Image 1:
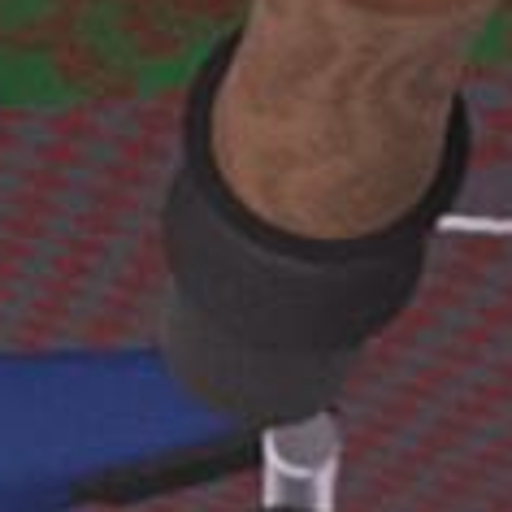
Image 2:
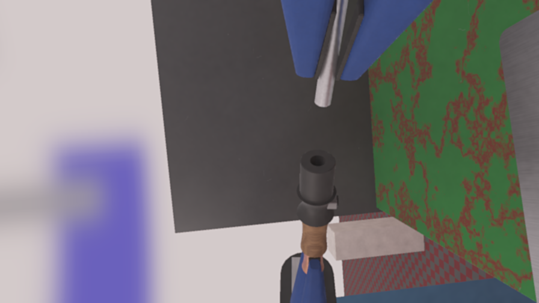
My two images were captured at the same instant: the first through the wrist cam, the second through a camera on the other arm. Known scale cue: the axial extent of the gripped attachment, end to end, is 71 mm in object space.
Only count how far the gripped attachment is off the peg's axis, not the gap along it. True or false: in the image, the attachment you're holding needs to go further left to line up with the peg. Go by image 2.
True

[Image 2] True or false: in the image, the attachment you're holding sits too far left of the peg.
False

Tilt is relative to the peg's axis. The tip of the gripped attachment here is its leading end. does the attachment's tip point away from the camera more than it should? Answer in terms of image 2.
no

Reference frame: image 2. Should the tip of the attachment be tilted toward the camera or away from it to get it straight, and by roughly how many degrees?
Away from the camera, 7.2°

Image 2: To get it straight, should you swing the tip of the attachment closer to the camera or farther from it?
farther

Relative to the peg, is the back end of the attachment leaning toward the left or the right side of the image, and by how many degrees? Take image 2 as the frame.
Toward the right side, 4.8 degrees

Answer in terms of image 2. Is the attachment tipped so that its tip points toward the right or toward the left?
Its tip points toward the left.

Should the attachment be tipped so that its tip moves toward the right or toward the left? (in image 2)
Its tip should move toward the right.

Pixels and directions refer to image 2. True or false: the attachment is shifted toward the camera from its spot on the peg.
True
